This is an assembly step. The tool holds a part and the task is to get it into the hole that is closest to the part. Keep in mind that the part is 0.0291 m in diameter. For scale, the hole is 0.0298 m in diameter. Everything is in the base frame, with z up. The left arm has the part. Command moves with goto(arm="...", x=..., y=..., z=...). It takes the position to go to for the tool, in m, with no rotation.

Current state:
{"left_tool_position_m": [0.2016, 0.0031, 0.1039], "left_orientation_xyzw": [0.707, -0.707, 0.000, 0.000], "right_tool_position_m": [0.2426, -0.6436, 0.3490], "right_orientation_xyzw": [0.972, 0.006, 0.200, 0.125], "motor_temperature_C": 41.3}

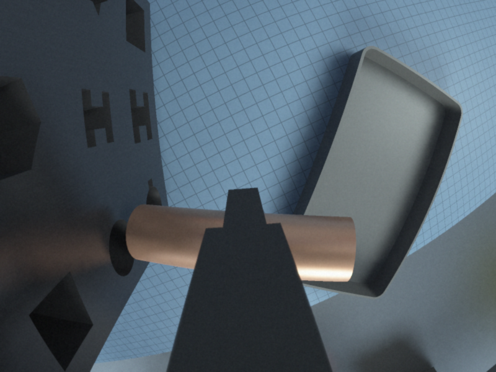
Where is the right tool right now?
[0.2426, -0.6436, 0.3490]
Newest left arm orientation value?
[0.707, -0.707, 0.000, 0.000]
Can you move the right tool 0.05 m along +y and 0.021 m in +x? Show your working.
Now at [0.2426, -0.6436, 0.3490]
Move by [0.0210, 0.0500, 0.0000]
x: 0.2426 + 0.0210 = 0.2636
y: -0.6436 + 0.0500 = -0.5936
z: 0.3490 + 0.0000 = 0.3490
Answer: goto(arm="right", x=0.2636, y=-0.5936, z=0.3490)
